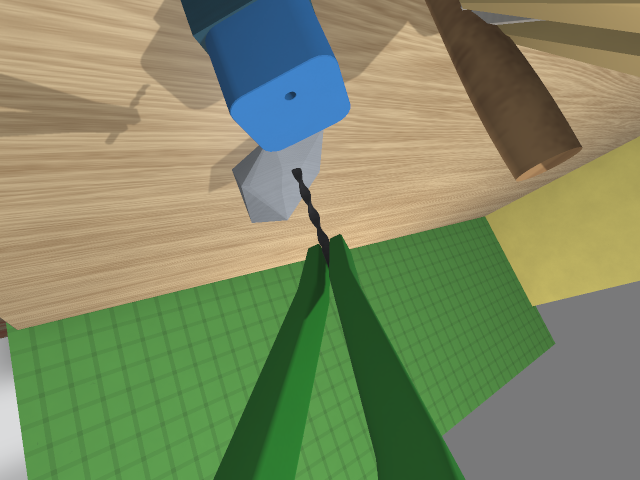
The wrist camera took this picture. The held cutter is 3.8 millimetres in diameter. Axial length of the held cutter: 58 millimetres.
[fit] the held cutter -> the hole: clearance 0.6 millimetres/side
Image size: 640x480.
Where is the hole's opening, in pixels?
x=290, y=96

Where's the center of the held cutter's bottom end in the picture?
x=296, y=169

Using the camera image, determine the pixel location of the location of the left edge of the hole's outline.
x=285, y=98

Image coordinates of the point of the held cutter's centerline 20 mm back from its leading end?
x=314, y=216

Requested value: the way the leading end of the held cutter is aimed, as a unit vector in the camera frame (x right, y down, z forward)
[-0.35, -0.91, 0.24]

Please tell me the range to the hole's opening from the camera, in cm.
15.4 cm

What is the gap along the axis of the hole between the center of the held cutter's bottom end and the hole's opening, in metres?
0.0353

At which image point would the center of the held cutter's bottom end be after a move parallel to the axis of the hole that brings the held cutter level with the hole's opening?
x=266, y=93

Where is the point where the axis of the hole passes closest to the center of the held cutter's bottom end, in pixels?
x=320, y=168

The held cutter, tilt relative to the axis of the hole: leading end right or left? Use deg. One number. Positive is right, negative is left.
0

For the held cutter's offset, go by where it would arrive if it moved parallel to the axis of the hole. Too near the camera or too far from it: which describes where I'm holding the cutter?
Too near the camera.
